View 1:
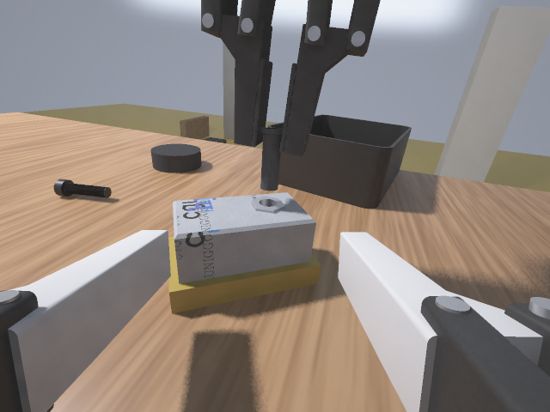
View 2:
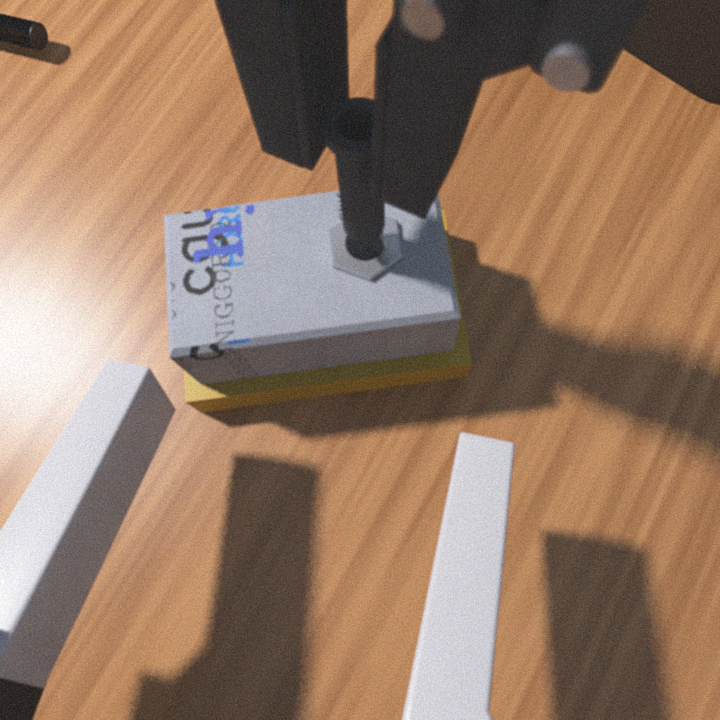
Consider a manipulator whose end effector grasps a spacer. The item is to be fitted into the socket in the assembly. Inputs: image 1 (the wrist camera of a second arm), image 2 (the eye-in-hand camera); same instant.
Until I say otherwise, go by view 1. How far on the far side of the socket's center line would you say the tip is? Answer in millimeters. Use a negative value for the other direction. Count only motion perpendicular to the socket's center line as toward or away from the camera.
0
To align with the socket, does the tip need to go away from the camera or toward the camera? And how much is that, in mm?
0 mm
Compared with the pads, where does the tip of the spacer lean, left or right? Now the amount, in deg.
5° right
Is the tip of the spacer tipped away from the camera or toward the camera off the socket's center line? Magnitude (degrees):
6° toward
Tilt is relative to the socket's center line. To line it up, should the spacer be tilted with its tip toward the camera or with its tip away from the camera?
Tilt it 6° with its tip away from the camera.
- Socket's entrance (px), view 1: (268, 202)
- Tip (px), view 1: (269, 188)
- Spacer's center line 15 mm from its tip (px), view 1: (271, 156)
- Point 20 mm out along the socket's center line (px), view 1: (270, 162)
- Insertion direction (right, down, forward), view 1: [-0.07, 0.90, 0.44]
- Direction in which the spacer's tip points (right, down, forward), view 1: [-0.07, 0.94, 0.34]
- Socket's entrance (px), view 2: (365, 242)
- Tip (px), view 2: (363, 224)
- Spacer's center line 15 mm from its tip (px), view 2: (360, 174)
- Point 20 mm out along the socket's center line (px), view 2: (359, 190)
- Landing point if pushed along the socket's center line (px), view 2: (365, 241)
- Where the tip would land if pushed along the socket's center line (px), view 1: (268, 202)
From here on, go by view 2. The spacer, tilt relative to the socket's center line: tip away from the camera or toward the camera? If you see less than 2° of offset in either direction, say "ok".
Toward
